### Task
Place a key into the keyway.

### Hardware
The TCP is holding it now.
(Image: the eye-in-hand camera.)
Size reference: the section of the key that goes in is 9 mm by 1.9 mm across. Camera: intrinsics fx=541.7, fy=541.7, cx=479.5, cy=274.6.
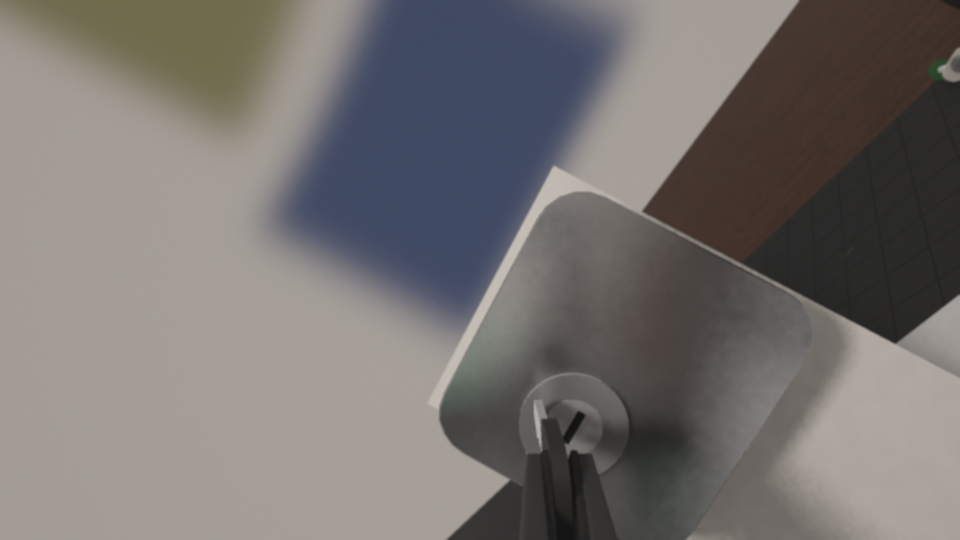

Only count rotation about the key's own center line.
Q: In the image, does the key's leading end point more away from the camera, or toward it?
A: Away
